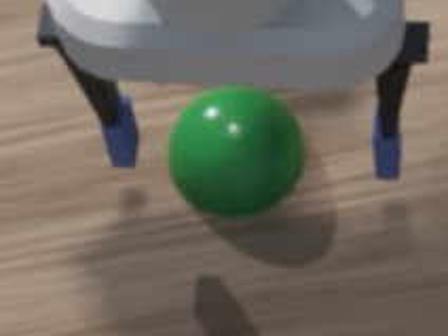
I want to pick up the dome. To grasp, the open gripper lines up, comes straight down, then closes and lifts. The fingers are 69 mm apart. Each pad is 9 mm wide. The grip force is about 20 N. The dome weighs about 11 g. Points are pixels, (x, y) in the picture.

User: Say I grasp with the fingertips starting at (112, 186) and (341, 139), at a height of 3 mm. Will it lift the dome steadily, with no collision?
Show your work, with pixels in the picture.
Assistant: Way in: clear.
The fingers overlap it by 18 mm from their tips.
Width at the pads: 40 mm
Once gripped, the pads press on it about 15° from head-on.
Weight: about 11 g
Center of mass: (234, 142), 4 mm horizontally from the middle of where it's gripped
The pads can hold that.
Answer: Yes
